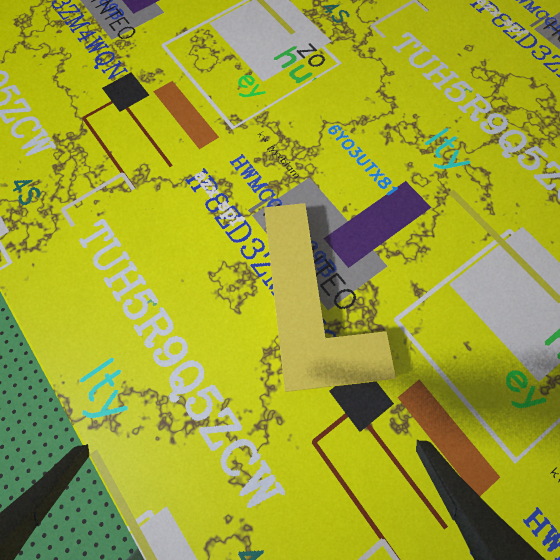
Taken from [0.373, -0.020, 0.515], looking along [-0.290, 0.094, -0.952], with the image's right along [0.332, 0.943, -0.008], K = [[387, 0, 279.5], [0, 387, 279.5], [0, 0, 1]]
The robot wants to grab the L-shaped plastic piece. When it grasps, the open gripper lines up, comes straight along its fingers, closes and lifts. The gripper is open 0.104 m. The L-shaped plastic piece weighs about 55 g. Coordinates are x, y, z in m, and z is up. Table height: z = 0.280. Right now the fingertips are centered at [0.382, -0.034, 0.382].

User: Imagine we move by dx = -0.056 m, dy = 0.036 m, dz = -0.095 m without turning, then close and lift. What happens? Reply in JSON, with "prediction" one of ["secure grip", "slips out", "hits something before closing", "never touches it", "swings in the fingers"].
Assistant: {"prediction": "secure grip"}

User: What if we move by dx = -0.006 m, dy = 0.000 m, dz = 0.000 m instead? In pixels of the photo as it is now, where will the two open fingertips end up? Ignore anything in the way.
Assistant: [85, 430] and [408, 426]

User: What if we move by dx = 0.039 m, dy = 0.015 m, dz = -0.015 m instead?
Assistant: [178, 549] and [494, 545]

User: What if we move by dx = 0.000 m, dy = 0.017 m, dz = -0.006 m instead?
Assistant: [146, 430] and [455, 425]

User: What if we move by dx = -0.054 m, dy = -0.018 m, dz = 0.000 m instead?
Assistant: [11, 312] and [304, 308]

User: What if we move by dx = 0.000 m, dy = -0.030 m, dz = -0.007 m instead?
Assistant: [8, 480] and [324, 476]

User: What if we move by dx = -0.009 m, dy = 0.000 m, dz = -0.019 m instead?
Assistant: [109, 419] and [388, 415]

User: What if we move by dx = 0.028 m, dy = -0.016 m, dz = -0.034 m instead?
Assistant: [104, 531] and [379, 527]
